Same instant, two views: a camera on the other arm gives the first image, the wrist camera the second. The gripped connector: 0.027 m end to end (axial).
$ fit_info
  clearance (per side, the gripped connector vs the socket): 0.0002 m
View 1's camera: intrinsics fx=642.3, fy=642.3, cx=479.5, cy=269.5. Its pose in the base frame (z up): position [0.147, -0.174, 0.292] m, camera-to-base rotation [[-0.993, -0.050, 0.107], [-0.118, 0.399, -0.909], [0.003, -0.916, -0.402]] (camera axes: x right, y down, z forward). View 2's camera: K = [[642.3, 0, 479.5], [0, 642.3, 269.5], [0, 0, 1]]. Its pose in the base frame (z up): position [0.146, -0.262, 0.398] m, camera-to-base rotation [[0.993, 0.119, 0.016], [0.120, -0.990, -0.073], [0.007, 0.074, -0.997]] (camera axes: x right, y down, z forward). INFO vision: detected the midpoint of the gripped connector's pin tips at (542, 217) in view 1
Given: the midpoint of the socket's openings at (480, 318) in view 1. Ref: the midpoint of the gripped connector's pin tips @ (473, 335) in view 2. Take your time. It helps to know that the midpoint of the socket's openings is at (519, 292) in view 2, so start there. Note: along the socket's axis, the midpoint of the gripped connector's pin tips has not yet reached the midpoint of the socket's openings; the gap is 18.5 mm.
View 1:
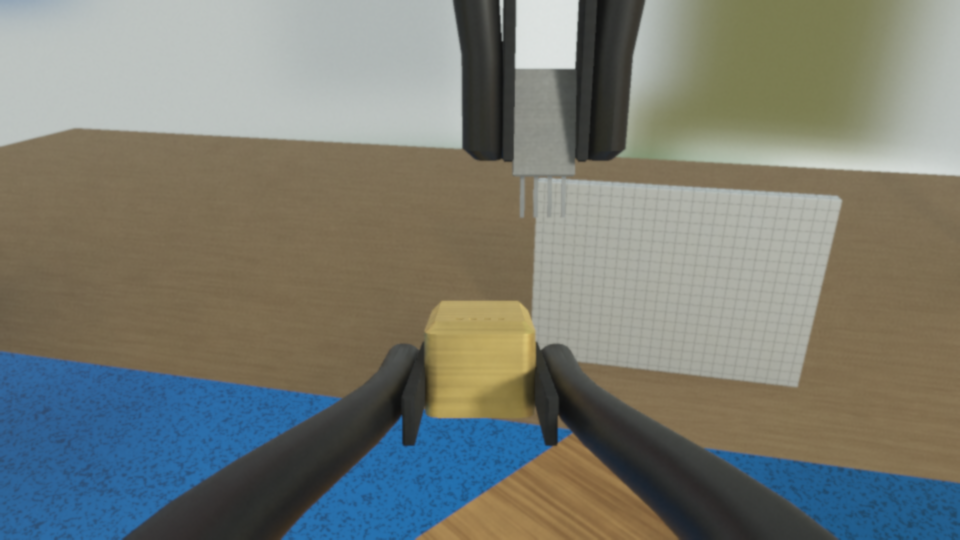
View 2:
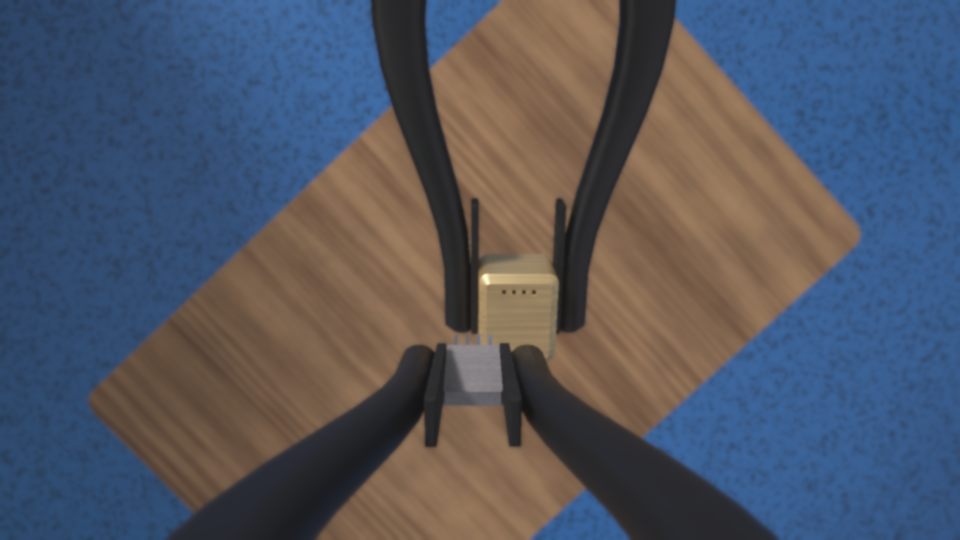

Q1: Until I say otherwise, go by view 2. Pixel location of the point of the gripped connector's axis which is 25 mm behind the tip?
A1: (473, 394)

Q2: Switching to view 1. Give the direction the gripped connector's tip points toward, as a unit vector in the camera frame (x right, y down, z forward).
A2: [0.00, 0.99, 0.13]

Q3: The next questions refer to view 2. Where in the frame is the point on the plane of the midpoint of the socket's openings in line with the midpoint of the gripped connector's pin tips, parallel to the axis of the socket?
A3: (473, 303)

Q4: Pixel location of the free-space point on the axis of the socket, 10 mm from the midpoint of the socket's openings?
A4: (521, 308)

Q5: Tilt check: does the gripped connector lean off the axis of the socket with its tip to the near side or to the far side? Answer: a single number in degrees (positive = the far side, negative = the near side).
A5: 0

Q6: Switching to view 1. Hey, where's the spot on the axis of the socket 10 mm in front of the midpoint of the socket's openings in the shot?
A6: (480, 265)

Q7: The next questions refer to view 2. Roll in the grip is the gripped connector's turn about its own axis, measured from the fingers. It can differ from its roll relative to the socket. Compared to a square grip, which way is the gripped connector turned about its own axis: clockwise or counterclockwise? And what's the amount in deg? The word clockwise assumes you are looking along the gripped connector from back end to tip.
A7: 0°

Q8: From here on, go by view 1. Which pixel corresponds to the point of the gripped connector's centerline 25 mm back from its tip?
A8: (544, 78)

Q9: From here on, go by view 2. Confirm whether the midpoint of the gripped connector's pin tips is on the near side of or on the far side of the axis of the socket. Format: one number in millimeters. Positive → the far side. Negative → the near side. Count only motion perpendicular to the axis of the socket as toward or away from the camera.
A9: 2

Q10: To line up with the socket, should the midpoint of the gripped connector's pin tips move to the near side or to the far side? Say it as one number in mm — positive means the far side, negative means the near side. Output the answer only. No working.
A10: -2

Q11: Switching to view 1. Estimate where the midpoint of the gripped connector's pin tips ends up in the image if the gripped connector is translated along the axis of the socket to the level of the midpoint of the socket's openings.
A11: (541, 315)

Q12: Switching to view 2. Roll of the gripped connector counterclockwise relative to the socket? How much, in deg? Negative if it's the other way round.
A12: 0

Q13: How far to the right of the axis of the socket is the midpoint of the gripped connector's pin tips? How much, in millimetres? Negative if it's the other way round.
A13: -12

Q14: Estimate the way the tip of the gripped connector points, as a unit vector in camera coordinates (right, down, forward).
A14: [-0.01, -0.35, 0.94]

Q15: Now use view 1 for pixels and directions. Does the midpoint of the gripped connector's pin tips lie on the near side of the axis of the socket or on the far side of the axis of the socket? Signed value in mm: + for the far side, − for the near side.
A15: 4

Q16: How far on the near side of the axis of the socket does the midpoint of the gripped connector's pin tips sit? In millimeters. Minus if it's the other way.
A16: -4
